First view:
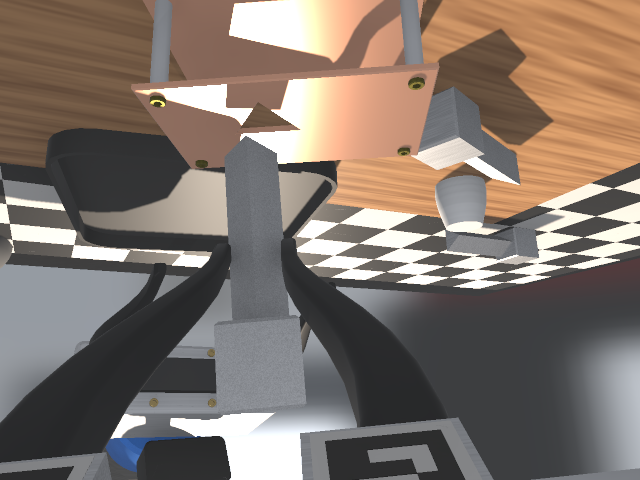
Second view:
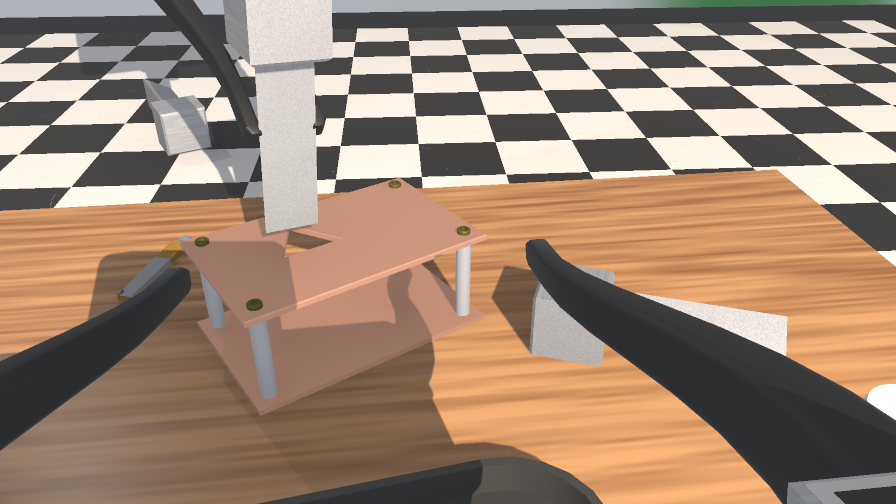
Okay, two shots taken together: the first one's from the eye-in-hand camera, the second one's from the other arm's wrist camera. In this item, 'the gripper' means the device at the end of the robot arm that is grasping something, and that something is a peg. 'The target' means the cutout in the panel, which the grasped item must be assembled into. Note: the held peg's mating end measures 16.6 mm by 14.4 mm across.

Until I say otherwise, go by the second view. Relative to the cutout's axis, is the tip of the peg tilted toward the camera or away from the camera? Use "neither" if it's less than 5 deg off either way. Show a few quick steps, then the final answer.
If it were straight, the peg would be seen about 62° from end-on
It's seen about 61° from end-on
Its back end leans 62 - 61 = 1° toward the camera, so its tip points away from the camera
Answer: neither
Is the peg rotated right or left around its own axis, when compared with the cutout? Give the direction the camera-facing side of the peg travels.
left
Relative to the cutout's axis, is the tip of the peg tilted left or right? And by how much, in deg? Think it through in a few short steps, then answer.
Tip at [287, 221]
50 mm back along its center line: [279, 63]
If it were straight, that would be at [266, 62]
The difference has a component of 12.4 px right
At about 3.69 px/mm, that's 12.4 / 3.69 = 3.4 mm
Its back end leans asin(3.4 / 50) = 4° that way, so its tip points left
Answer: left, 4 deg
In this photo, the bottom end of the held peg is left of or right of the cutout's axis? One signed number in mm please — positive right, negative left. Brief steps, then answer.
Tip at [287, 221], cutout at [304, 240]
Gap along the axis ≈ 8.6 mm
Pushed straight in, it lands at [290, 244]
Its miss has a component of 14.6 px left
Scale that way ≈ 3.18 px/mm
Offset = 14.6 / 3.18 = 4.6 mm
Answer: -4.6
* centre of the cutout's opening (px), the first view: [265, 122]
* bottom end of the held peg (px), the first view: [249, 148]
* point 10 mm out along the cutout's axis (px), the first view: [265, 152]
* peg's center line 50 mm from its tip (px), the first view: [259, 311]
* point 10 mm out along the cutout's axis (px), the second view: [301, 212]
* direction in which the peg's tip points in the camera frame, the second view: [-0.07, 0.85, 0.52]
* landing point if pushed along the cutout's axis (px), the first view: [249, 123]
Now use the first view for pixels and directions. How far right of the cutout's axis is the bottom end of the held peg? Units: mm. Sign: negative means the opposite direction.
-4.9
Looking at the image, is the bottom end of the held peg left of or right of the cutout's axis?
left
